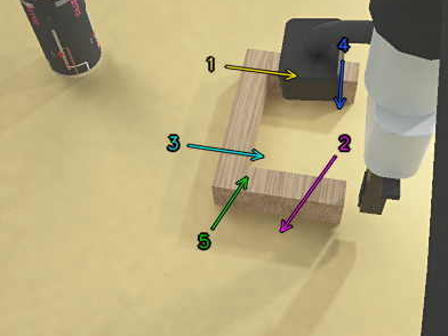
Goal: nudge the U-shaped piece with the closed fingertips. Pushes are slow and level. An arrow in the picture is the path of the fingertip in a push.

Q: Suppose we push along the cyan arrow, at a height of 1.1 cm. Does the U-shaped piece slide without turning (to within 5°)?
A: No.
